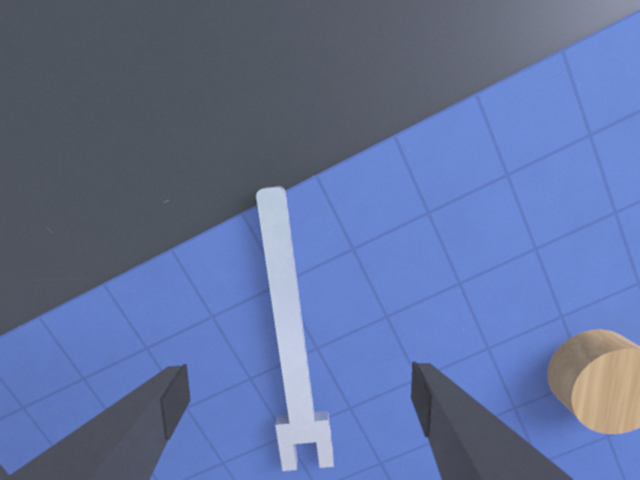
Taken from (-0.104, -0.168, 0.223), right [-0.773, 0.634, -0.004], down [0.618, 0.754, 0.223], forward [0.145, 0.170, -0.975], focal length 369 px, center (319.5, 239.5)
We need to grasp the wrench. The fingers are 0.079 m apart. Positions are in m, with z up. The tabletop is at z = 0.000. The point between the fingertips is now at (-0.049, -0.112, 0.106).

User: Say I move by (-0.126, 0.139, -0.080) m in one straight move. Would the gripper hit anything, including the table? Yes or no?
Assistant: No

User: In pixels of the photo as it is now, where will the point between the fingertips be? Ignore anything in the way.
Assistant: (626, 341)

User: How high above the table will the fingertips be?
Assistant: 0.025 m

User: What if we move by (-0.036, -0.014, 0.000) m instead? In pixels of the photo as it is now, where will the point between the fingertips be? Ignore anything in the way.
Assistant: (356, 292)

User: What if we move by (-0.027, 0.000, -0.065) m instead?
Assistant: (347, 276)

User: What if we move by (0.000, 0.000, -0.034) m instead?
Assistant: (304, 335)

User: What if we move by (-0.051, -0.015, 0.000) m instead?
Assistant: (390, 262)

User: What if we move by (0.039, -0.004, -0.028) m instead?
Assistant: (230, 387)

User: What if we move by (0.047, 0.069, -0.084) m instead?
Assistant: (320, 418)

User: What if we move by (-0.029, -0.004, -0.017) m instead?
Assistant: (351, 305)

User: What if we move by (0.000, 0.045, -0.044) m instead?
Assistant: (363, 390)
